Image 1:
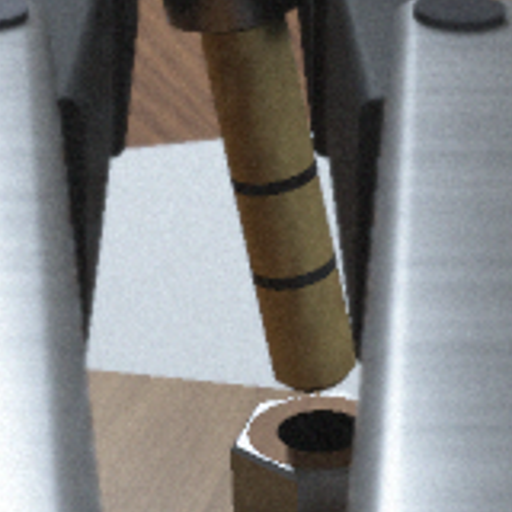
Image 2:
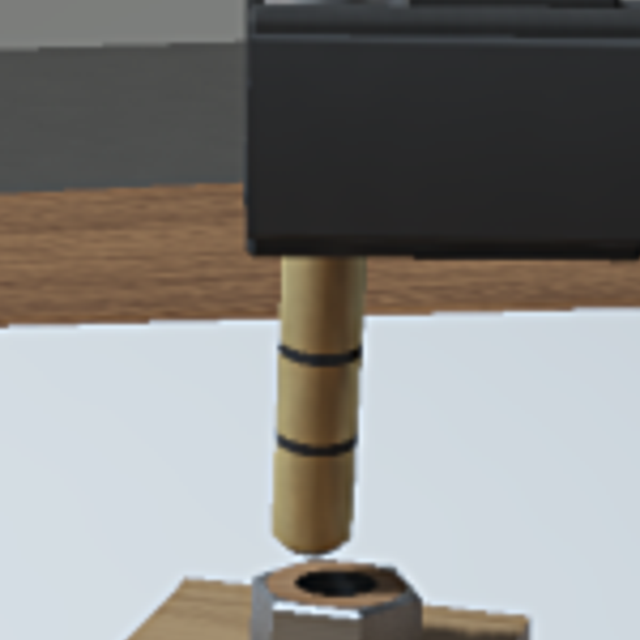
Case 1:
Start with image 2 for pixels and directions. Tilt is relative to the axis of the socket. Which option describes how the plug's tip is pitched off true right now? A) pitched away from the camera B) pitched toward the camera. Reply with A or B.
A
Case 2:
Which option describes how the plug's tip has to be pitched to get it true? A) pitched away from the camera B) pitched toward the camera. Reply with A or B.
B
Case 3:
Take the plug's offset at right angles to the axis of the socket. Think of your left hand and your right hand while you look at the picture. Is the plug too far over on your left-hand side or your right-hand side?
It's too far over on the left-hand side.
